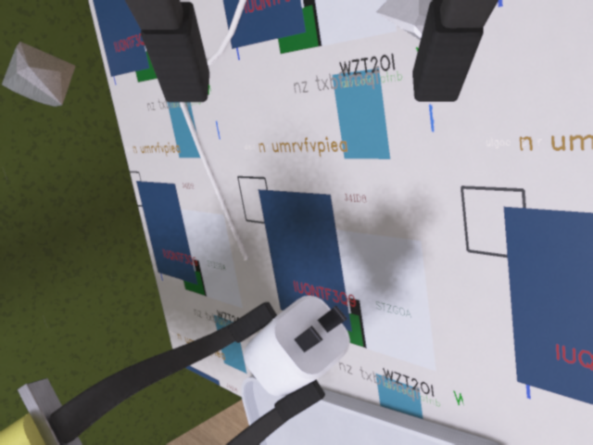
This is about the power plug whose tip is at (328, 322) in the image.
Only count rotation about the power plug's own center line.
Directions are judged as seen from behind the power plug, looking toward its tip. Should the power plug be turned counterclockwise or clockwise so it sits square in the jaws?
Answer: counterclockwise
